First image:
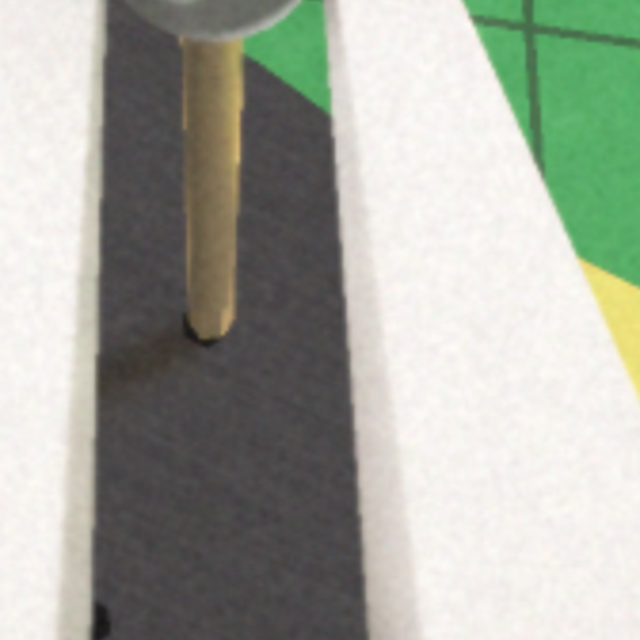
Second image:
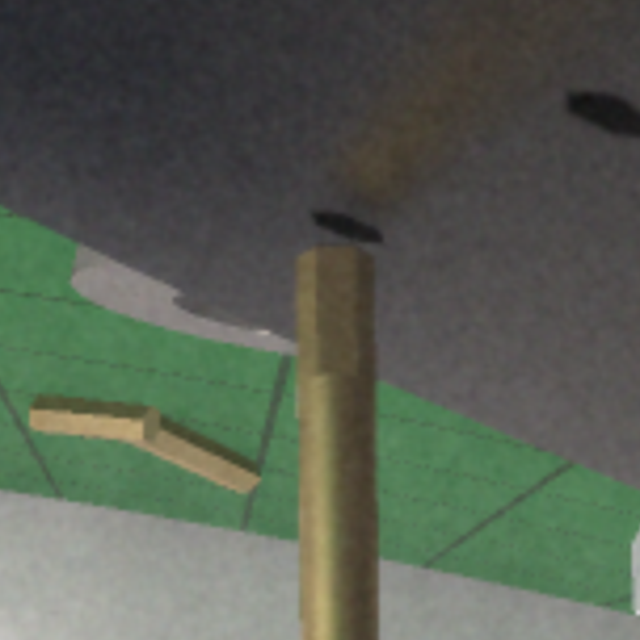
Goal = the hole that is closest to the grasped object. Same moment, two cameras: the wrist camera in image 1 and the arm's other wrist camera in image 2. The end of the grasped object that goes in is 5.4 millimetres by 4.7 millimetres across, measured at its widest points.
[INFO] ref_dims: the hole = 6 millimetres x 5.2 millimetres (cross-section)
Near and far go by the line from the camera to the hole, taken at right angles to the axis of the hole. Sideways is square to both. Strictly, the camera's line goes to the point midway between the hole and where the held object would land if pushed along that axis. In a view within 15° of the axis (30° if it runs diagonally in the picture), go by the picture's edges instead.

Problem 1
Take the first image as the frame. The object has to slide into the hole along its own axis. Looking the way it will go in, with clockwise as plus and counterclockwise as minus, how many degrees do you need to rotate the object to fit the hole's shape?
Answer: +21°
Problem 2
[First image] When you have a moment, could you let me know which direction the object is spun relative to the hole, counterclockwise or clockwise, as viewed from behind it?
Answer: Counterclockwise
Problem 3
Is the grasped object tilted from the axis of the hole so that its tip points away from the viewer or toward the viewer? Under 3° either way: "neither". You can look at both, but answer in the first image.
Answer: Away
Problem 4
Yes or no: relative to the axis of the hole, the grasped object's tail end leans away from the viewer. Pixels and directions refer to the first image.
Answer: No
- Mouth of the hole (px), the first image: (203, 325)
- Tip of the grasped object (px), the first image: (210, 320)
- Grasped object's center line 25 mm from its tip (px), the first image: (211, 241)
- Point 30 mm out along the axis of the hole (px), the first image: (299, 226)
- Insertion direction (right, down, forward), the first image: [-0.35, 0.56, 0.75]
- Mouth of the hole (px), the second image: (347, 227)
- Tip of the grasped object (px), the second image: (335, 253)
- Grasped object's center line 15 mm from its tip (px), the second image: (337, 452)
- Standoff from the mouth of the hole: 2 mm
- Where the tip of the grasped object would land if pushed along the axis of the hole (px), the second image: (346, 225)
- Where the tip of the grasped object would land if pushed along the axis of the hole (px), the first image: (204, 327)
